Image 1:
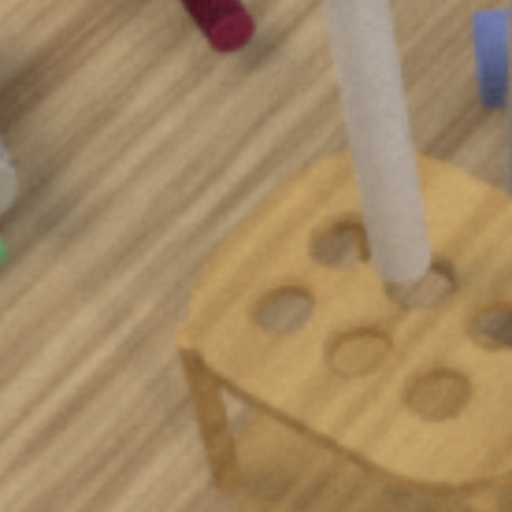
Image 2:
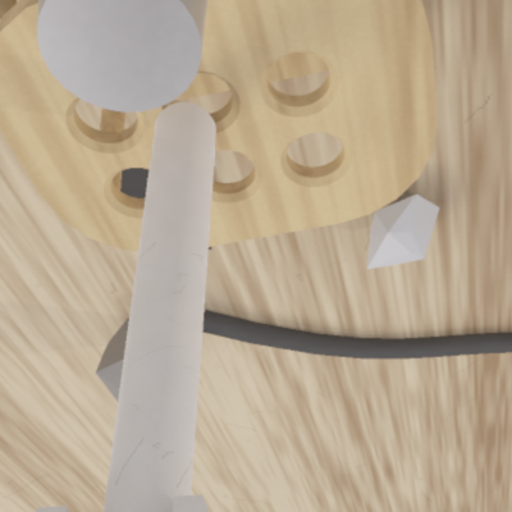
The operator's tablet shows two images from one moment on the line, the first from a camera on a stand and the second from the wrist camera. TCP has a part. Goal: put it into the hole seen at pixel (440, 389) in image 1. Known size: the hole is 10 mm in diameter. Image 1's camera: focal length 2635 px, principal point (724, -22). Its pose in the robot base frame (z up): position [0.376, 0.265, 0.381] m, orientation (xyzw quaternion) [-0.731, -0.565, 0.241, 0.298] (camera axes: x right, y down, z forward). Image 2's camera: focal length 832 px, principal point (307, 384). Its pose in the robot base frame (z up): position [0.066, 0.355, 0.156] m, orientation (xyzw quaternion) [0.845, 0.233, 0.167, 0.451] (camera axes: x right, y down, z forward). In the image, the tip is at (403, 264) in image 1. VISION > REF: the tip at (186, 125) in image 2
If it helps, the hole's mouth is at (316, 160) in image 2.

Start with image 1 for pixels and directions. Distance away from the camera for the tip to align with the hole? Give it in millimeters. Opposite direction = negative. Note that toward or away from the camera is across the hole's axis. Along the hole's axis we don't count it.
-23.4

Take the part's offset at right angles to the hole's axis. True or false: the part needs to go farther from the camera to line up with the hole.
False

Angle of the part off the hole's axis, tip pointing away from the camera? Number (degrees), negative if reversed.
-3.5

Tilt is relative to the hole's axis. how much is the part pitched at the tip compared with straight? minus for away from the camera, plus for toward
+3.5°

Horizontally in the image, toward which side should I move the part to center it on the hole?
The right.

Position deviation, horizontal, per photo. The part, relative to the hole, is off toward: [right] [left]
Left
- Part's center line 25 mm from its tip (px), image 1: (383, 155)
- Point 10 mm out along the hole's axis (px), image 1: (434, 350)
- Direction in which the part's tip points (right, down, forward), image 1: [0.04, 0.75, 0.66]
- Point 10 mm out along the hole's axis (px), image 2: (320, 203)
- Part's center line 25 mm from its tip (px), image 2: (174, 242)
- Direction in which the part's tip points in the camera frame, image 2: [-0.01, -0.83, 0.56]
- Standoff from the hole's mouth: 3.1 mm
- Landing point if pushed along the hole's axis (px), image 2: (186, 111)
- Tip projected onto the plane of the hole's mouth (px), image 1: (405, 276)
